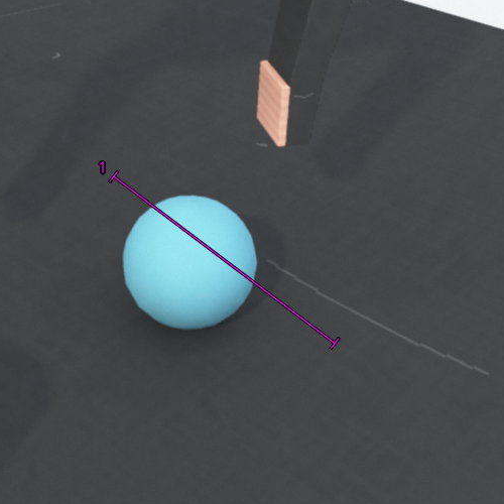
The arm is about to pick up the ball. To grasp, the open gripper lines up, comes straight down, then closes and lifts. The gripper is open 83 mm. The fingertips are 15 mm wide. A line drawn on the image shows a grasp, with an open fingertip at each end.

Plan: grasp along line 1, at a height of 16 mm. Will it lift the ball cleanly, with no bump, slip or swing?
Yes.
